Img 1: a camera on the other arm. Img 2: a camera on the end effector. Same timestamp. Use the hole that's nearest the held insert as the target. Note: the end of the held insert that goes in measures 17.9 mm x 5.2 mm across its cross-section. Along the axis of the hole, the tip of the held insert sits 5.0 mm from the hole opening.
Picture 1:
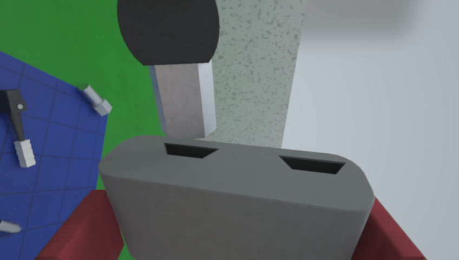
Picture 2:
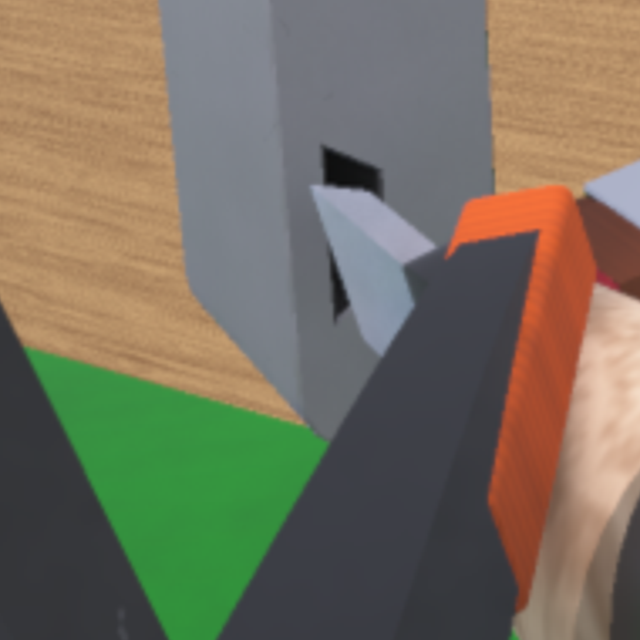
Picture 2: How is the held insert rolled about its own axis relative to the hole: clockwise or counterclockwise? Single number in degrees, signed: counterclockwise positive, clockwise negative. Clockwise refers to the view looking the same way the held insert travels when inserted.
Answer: +14

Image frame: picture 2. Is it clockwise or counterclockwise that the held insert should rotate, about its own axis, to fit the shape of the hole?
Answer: clockwise

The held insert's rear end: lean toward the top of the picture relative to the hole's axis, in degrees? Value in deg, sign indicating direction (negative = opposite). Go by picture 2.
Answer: -1

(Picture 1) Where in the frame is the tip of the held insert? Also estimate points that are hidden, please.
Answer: [188, 134]

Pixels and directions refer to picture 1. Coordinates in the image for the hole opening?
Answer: [187, 150]

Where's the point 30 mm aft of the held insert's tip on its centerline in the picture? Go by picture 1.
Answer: [173, 32]

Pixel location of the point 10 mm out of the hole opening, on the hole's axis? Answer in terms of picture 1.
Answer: [184, 123]

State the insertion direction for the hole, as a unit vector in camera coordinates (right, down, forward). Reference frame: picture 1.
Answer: [0.01, 0.88, 0.48]

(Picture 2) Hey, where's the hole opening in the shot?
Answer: [357, 229]

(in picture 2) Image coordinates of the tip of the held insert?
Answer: [358, 248]

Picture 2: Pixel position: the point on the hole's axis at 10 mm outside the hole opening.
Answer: [395, 261]

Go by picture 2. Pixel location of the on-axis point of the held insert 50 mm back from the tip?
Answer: [607, 472]

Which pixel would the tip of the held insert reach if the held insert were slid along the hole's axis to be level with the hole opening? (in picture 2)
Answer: [340, 233]

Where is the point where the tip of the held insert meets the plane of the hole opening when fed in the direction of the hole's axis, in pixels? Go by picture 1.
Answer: [189, 147]

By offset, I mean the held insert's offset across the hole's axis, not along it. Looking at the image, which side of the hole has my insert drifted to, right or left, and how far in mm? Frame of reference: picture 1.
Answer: Right, 1 mm

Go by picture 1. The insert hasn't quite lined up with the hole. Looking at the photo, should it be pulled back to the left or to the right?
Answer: It should be pulled back to the left.
